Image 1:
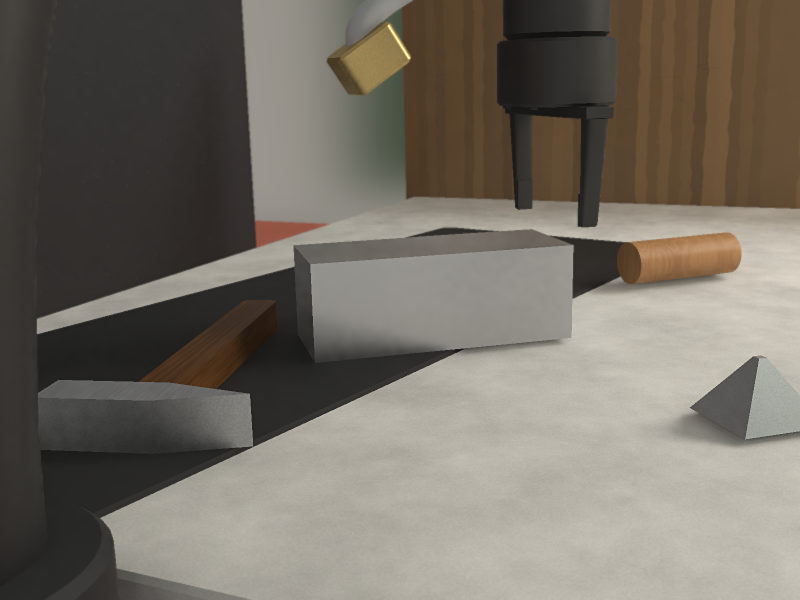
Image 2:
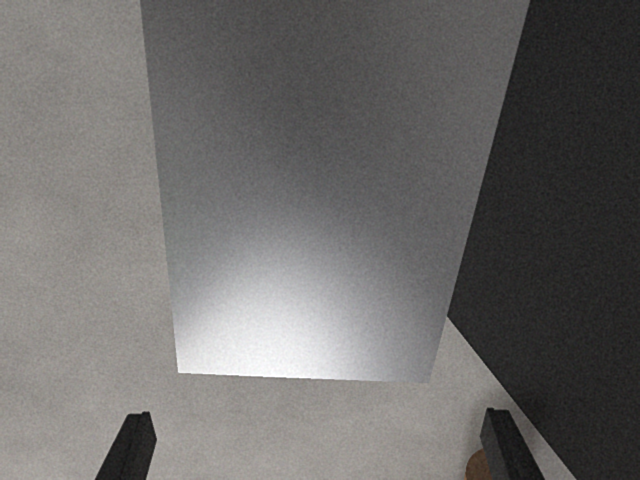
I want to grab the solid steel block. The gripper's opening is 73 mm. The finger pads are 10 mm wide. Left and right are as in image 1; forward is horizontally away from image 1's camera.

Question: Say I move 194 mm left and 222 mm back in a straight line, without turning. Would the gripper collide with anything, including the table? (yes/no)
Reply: no
